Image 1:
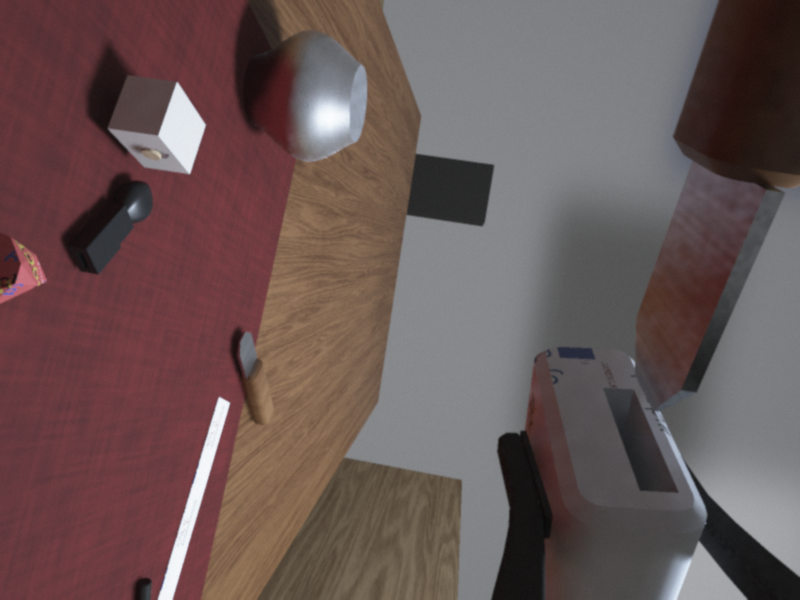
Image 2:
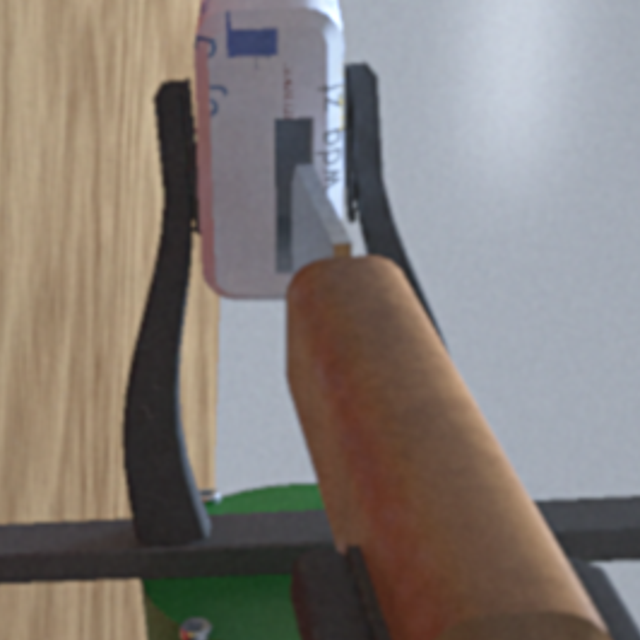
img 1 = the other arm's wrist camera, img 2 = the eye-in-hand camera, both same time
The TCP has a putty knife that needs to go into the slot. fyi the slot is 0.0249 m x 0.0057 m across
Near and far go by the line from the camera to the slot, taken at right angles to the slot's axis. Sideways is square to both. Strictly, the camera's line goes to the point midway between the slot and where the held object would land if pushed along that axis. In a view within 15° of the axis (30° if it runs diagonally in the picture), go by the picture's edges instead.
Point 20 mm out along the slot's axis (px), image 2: [298, 254]
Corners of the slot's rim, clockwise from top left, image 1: [602, 387], [633, 389], [679, 492], [639, 490]
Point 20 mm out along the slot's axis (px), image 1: [662, 334]
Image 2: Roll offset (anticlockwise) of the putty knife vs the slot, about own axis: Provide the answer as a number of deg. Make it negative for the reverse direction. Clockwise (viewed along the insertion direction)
0.0
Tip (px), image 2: [296, 219]
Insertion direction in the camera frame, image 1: [0.00, 0.87, 0.50]
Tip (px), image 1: [646, 392]
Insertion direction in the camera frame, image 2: [0.12, -0.41, 0.90]
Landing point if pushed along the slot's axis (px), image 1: [636, 433]
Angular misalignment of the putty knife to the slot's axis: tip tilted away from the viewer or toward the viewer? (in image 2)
Away
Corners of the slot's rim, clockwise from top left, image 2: [274, 118], [314, 117], [314, 273], [275, 274]
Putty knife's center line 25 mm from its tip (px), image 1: [703, 249]
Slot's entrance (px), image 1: [636, 434]
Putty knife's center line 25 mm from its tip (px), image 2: [325, 288]
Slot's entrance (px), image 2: [294, 197]
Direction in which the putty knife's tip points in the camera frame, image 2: [0.00, -0.36, 0.93]
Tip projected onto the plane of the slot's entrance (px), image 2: [294, 195]
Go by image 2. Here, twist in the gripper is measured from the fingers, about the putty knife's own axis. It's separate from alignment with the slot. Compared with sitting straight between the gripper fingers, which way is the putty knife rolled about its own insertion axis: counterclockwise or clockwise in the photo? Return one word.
counterclockwise
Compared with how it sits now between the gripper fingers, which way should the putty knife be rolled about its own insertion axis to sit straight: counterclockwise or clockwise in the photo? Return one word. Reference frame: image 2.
clockwise
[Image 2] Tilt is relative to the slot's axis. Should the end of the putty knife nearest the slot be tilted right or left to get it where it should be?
right
